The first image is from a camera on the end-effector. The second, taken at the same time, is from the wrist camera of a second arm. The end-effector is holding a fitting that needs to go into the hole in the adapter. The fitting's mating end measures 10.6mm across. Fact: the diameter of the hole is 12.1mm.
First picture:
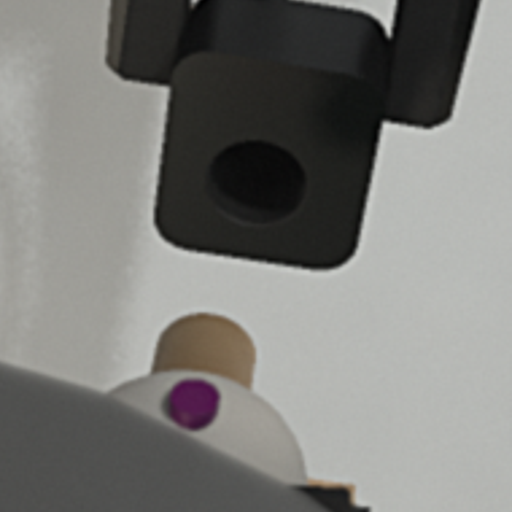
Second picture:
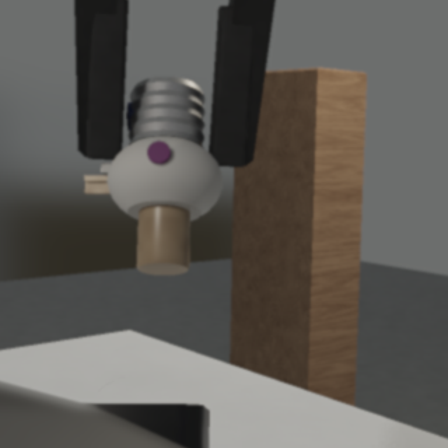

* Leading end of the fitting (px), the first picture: [206, 349]
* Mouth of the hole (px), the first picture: [256, 183]
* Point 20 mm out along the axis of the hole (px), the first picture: [238, 286]
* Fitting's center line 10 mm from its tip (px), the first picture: [194, 417]
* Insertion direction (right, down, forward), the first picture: [0.01, -0.46, 0.89]
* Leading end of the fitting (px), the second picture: [163, 269]
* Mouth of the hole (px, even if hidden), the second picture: [145, 408]
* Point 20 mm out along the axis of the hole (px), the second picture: [149, 304]
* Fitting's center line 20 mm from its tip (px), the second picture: [165, 176]
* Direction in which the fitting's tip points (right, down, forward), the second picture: [0.01, 0.95, -0.30]
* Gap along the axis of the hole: 27.7 mm
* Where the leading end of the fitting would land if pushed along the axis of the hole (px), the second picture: [158, 409]
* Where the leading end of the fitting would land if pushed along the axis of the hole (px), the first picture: [236, 199]
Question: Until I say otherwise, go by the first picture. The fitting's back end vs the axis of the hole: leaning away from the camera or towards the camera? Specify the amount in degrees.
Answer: Away, 2°
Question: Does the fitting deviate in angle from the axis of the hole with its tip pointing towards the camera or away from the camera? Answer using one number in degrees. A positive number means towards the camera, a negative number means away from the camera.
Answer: 2
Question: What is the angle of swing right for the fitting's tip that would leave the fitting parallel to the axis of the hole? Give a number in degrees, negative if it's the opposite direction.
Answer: 0
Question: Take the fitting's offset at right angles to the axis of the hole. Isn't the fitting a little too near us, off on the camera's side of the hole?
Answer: No
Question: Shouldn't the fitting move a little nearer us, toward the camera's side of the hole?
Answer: Yes
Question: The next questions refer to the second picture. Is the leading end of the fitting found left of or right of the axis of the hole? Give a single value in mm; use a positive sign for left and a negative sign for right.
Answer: -2.5
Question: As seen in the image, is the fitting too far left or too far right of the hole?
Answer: Too far right
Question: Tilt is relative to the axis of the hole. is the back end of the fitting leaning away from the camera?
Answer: yes
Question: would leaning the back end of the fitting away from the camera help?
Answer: no
